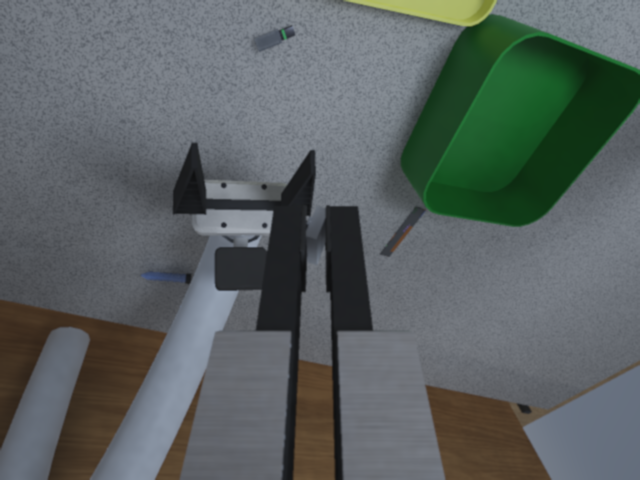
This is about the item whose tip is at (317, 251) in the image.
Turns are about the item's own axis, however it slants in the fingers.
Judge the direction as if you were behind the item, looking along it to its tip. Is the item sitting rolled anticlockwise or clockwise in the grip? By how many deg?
clockwise, 19 degrees

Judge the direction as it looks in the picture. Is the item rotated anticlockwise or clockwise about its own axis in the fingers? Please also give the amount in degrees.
clockwise, 19 degrees
